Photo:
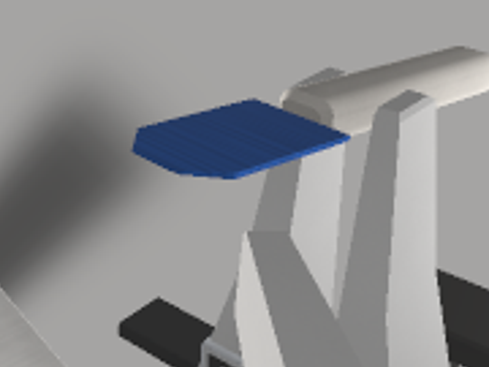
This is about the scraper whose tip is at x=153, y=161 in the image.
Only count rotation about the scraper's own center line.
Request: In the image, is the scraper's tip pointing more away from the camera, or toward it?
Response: Toward
